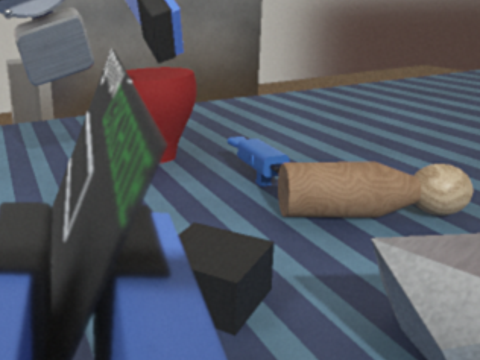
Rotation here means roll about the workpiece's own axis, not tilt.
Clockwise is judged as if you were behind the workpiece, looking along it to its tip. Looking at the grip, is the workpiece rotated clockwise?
Yes

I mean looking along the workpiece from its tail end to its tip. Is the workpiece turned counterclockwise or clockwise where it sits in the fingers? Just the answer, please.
Clockwise

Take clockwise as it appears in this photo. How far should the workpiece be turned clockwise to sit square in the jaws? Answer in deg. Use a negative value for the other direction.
-19

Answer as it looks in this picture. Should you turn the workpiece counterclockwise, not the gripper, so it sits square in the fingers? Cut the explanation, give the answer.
Yes
